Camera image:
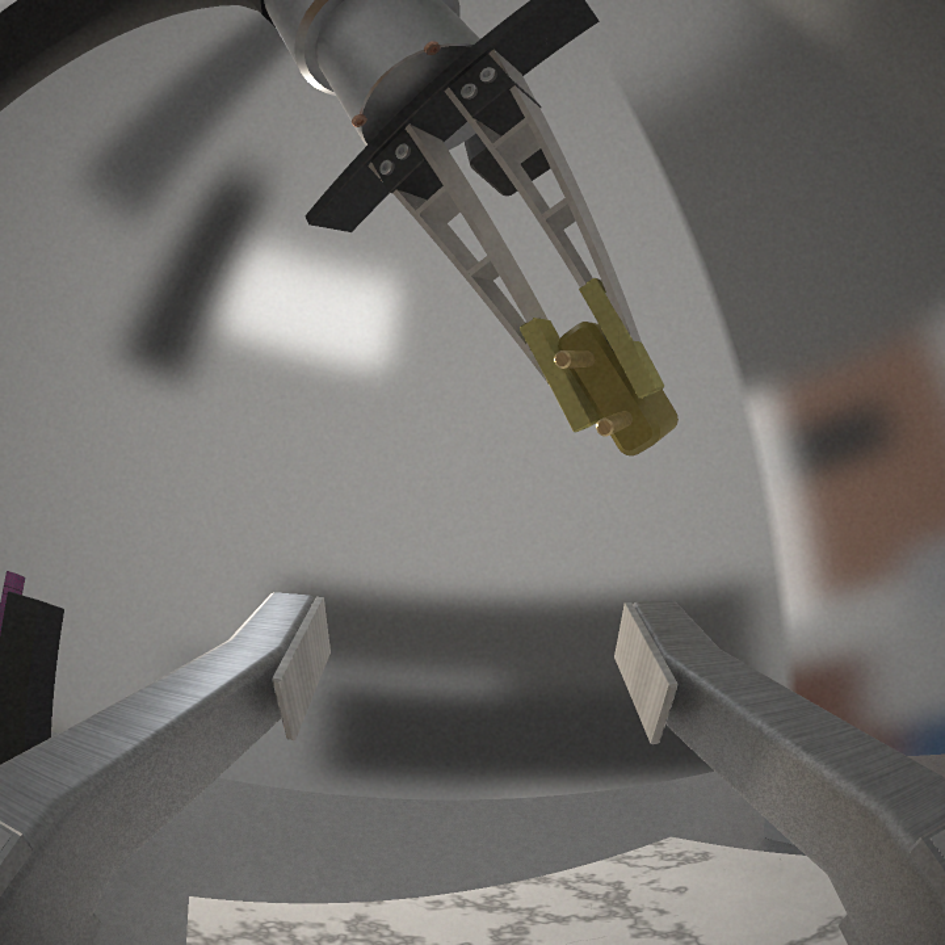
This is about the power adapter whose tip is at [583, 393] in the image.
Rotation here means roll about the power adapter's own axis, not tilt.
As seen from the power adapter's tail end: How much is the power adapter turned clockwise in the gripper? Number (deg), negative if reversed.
5
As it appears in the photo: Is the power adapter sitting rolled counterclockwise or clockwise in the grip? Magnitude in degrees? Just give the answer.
Counterclockwise, 5°
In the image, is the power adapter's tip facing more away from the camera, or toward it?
Toward
